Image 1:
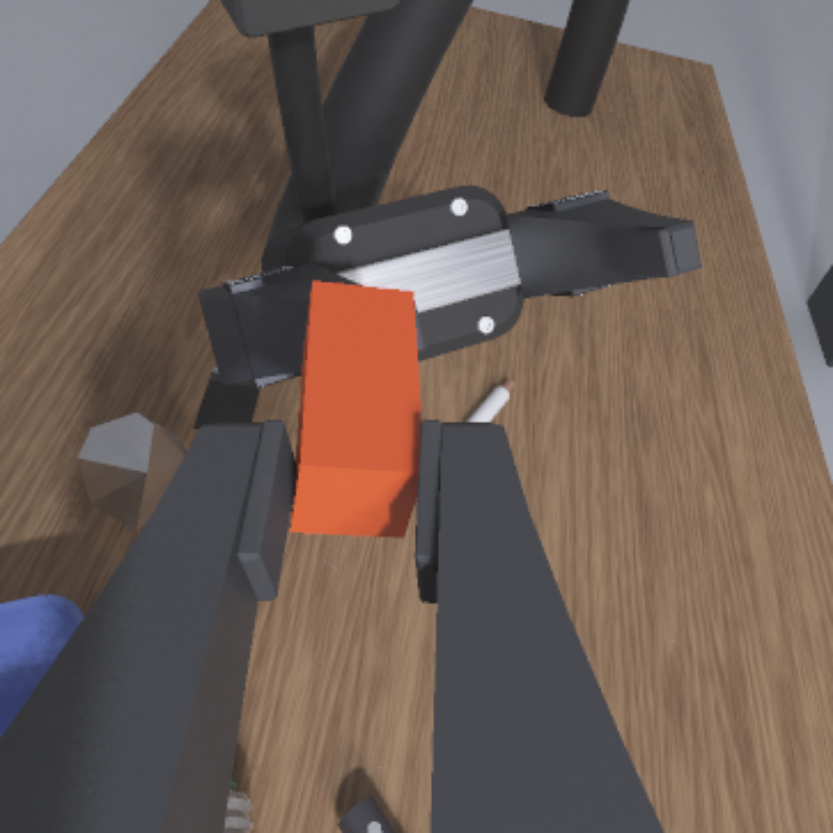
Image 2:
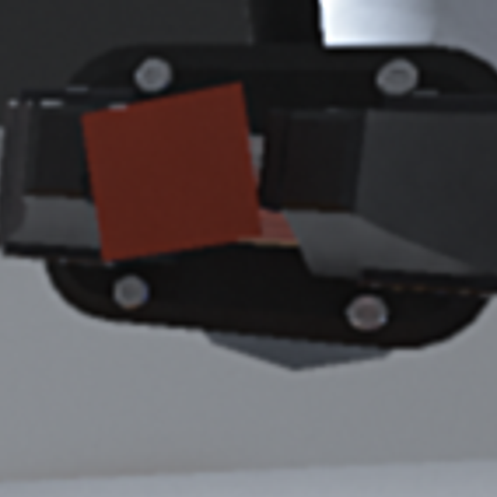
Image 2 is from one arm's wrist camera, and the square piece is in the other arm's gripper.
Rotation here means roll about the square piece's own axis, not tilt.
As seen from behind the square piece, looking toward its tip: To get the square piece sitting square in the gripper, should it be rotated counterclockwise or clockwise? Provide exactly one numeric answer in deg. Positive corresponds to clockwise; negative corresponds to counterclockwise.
-13

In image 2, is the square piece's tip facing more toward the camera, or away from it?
toward

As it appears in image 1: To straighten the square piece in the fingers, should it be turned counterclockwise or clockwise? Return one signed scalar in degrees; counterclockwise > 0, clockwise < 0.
13
